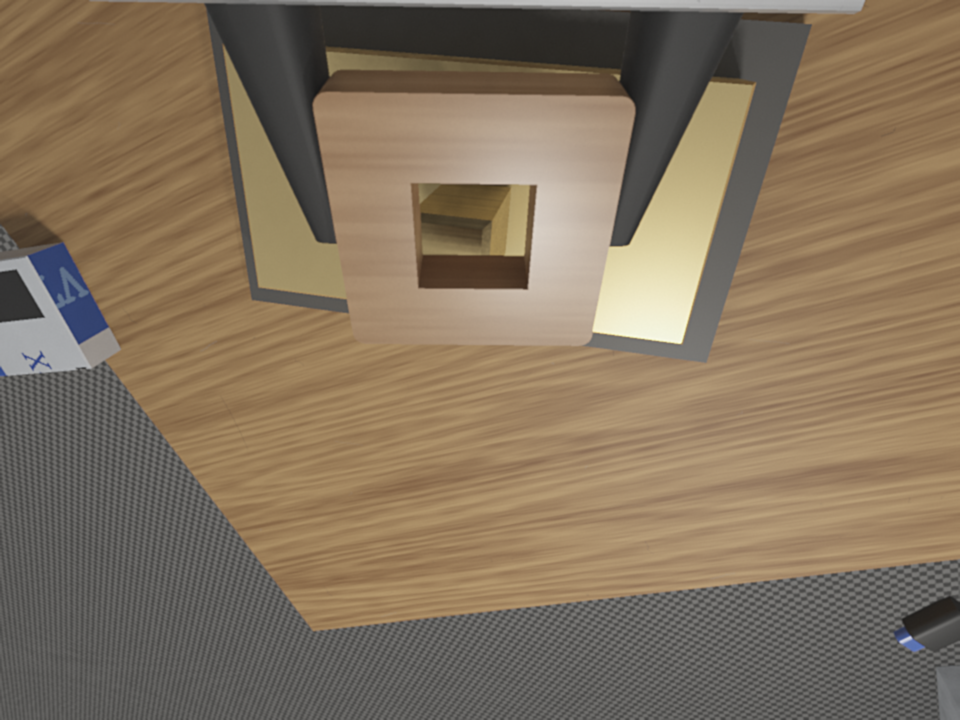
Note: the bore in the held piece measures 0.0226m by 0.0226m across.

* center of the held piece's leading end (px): (473, 207)
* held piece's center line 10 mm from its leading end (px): (473, 231)
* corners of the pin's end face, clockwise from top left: (416, 222), (482, 229), (478, 292), (416, 284)
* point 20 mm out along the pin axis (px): (428, 286)
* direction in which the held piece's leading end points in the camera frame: [0.00, -0.67, 0.75]
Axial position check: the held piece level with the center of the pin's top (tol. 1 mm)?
no
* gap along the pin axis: 19 mm
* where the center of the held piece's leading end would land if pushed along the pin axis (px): (488, 188)
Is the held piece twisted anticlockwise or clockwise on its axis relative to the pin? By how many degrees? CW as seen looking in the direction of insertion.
1.8° anticlockwise
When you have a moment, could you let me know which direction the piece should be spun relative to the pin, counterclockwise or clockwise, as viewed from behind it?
Clockwise
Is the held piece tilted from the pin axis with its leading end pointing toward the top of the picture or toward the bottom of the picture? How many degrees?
12.2° up
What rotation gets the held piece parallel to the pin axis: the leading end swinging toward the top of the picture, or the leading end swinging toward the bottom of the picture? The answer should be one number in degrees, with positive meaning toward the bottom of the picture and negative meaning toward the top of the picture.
+12.2
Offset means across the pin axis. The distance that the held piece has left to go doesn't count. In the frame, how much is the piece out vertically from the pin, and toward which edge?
18 mm, toward the top edge
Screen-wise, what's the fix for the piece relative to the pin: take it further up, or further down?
Take it further down on the screen.
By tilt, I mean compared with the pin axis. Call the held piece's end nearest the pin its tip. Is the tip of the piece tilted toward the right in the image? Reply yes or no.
no
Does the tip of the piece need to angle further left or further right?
Further right
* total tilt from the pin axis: 15.9°
